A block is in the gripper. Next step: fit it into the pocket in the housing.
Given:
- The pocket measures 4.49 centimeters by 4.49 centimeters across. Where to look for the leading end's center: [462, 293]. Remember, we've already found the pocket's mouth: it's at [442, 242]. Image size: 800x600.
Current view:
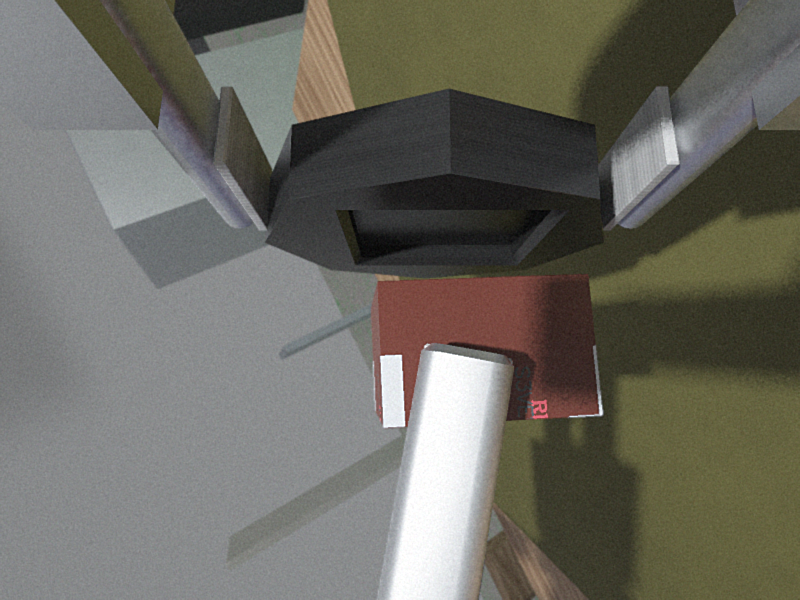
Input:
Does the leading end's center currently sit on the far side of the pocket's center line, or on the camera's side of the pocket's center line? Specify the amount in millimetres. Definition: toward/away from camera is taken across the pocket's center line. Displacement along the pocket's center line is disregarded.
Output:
1 mm to the camera's side
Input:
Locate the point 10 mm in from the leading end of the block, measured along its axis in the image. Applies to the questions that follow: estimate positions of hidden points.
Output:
[465, 333]
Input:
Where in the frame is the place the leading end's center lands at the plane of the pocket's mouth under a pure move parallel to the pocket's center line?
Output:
[461, 241]
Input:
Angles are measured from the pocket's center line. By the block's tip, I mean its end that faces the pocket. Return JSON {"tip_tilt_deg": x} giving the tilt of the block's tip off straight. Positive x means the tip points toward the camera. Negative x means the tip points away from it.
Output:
{"tip_tilt_deg": 2}
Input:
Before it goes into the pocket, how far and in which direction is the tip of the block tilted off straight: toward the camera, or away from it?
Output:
2° toward the camera
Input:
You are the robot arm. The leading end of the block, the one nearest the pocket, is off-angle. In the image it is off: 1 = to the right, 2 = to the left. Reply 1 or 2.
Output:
2
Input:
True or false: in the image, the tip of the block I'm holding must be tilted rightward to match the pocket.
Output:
True
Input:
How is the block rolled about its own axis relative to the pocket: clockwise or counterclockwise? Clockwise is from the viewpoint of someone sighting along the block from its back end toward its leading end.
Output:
clockwise
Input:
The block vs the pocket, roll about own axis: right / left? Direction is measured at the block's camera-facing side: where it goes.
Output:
right
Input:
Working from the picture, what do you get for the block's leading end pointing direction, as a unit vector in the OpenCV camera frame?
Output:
[-0.05, -0.99, 0.14]
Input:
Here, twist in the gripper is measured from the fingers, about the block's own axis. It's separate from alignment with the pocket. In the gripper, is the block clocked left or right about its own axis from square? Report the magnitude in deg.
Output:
12° right
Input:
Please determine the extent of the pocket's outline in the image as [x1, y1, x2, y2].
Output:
[345, 213, 557, 263]
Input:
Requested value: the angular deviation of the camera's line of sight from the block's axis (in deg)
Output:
82
